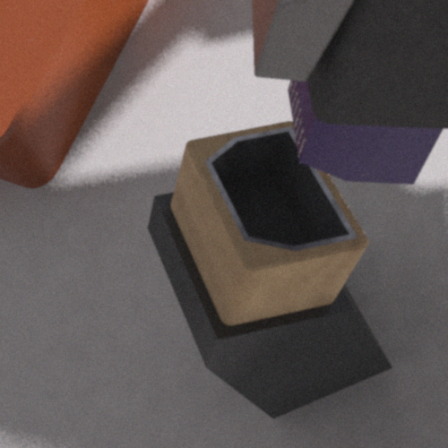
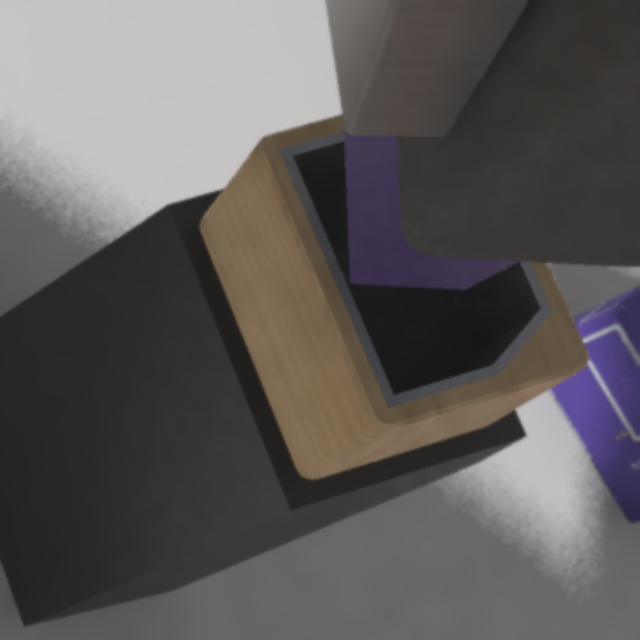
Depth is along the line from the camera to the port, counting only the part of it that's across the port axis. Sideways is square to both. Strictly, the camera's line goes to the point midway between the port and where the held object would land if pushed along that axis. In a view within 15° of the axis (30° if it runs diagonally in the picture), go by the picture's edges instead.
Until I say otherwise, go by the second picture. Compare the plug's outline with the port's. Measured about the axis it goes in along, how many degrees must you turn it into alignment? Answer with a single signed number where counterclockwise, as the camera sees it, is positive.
+19 degrees
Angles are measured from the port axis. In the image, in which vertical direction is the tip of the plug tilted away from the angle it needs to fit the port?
Up
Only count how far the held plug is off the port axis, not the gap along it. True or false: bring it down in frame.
True
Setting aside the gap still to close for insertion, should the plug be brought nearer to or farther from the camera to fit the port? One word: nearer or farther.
farther
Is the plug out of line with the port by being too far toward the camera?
Yes
